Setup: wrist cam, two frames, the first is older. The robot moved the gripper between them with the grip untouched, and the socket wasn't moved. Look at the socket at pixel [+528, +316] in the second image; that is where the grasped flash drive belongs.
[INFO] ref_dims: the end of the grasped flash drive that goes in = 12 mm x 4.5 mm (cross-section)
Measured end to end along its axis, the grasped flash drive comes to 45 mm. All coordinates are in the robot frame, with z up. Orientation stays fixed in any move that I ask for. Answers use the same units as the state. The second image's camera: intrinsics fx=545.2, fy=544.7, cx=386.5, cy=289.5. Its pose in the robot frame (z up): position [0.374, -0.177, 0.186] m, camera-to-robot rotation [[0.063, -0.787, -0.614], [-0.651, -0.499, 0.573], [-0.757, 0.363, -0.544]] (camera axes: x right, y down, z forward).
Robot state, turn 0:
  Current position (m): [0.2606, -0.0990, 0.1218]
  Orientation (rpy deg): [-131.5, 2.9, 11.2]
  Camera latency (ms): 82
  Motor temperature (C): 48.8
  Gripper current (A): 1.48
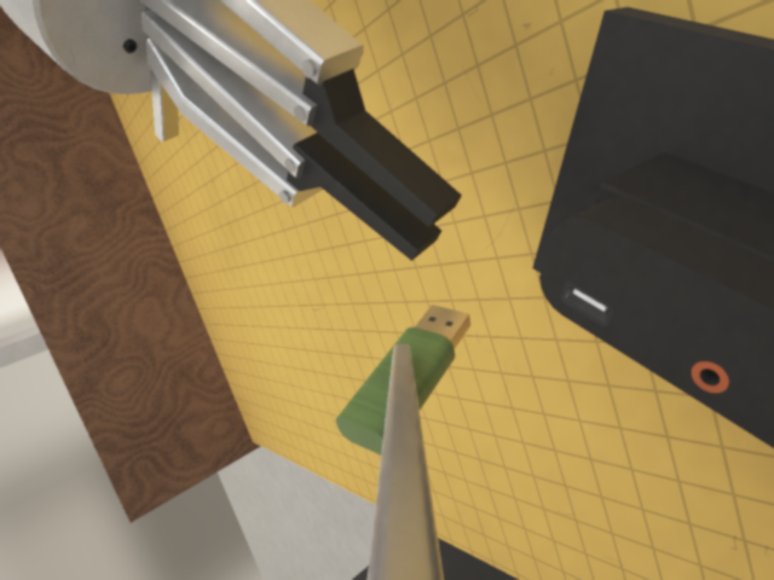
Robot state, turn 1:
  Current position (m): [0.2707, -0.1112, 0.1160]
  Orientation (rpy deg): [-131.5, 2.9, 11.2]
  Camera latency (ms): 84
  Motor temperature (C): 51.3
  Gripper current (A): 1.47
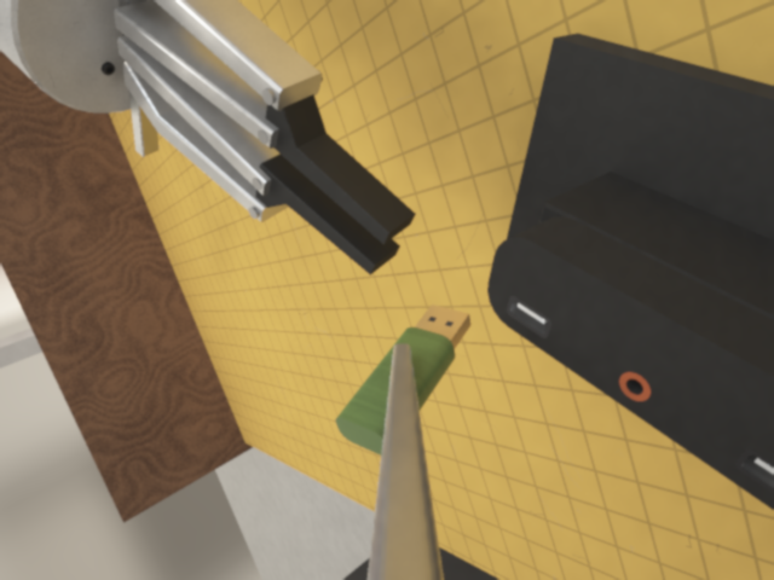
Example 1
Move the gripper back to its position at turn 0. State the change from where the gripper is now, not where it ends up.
[-0.0101, 0.0122, 0.0058]
